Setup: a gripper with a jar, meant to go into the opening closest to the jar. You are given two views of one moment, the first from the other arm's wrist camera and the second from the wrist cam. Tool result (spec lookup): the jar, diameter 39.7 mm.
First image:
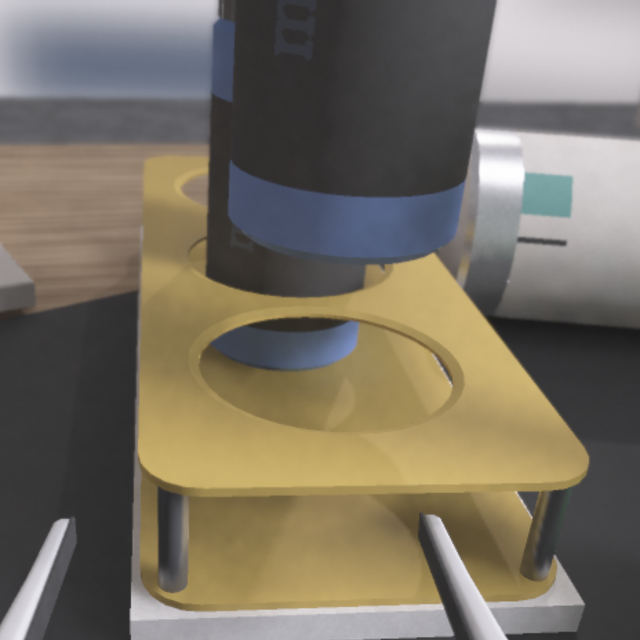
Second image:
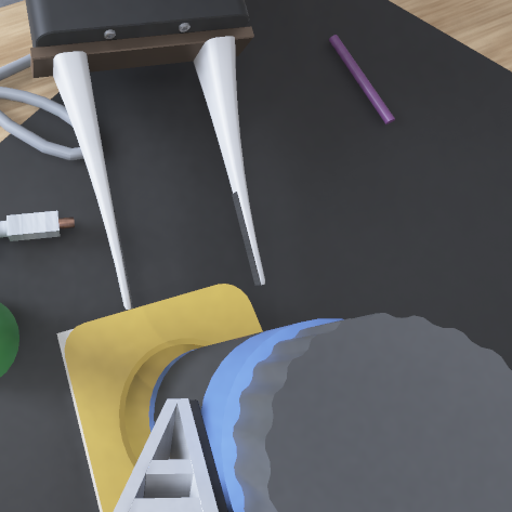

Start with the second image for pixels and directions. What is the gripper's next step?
It's lined up and straight, so push it straight in.
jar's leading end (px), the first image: (340, 227)
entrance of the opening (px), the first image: (325, 362)
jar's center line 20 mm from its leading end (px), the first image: (353, 110)
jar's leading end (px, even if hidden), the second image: (214, 418)
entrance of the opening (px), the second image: (194, 417)
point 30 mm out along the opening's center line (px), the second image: (218, 425)
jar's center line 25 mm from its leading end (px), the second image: (243, 427)
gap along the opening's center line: 27.3 mm
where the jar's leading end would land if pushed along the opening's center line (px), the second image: (193, 412)
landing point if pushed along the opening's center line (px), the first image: (326, 365)
